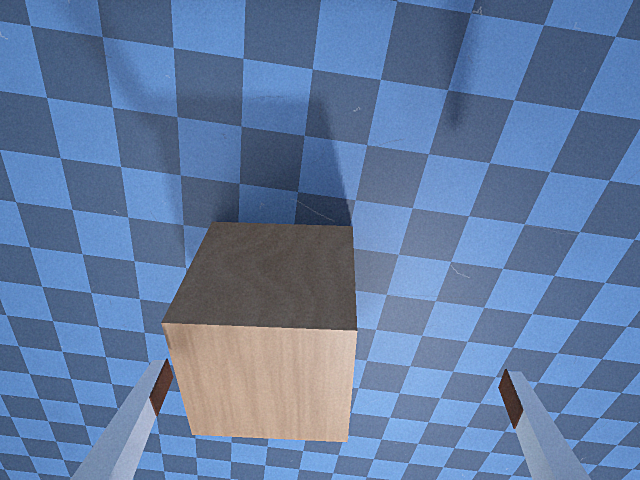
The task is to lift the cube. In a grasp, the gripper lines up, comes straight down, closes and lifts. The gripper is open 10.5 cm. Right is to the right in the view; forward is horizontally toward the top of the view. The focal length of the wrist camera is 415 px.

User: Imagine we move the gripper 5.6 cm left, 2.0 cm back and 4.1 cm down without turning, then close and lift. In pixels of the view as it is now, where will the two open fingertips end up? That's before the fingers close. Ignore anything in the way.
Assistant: (85, 317) and (326, 324)

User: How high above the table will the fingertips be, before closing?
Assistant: 2.8 cm

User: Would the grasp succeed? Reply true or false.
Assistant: false
